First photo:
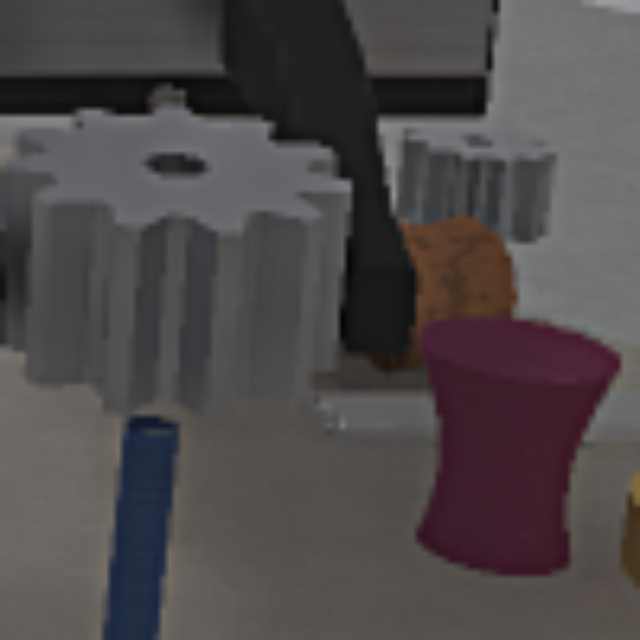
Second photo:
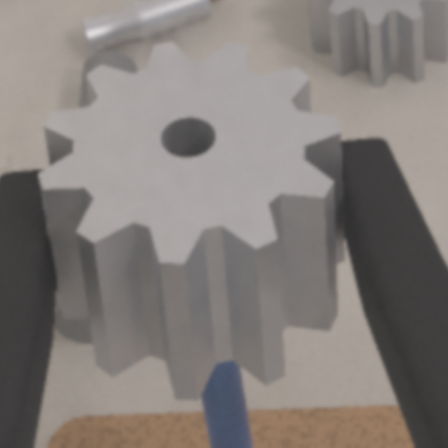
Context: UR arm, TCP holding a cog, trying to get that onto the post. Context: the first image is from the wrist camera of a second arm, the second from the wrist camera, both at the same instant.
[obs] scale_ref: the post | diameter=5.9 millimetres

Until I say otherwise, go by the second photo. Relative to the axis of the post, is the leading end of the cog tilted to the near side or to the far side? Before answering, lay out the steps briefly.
Leading end at [200, 263]
10 mm back along its center line: [194, 201]
If it were straight, that would be at [190, 209]
The difference has a component of 7.5 px to the far side
At about 7.15 px/mm, that's 7.5 / 7.15 = 1.0 mm
Its upper end leans asin(1.0 / 10) = 6° that way, so its leading end points to the near side
Final answer: near side
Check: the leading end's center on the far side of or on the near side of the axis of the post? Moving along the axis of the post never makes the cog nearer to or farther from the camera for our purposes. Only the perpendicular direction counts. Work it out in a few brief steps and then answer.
The second photo: leading end at [200, 263], post at [210, 322]
The first photo: leading end at [163, 343], post at [152, 426]
Let g be the gap along the axis, d the offset away from the second photo's camera, and s the offset to the right in the second photo
s ≈ 0.1 mm
In the second photo it looks 6.4 mm out along the axis: 0.55 g + 0.83 d = 6.4
In the first photo it looks 8.6 mm out along the axis: 0.94 g - 0.32 d - 0.09 s = 8.6
Solving: g = 9.6 mm, d = 1.3 mm
Final answer: far side
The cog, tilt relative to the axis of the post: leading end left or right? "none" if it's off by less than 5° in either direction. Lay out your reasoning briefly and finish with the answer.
Leading end at [200, 263]
10 mm back along its center line: [194, 201]
If it were straight, that would be at [190, 209]
The difference has a component of 5.0 px right
At about 8.32 px/mm, that's 5.0 / 8.32 = 0.6 mm
Its upper end leans asin(0.6 / 10) = 3° that way, so its leading end points left
Final answer: none
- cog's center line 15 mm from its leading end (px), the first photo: [173, 209]
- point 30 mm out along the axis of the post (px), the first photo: [180, 150]
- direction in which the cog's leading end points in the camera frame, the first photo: [-0.04, 0.96, 0.29]
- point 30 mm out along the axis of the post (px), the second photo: [181, 158]
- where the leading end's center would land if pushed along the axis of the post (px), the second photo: [208, 312]
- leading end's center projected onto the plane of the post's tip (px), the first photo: [154, 430]
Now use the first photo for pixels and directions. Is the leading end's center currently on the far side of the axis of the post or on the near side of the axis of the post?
near side
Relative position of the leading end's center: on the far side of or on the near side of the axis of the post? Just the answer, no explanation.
near side
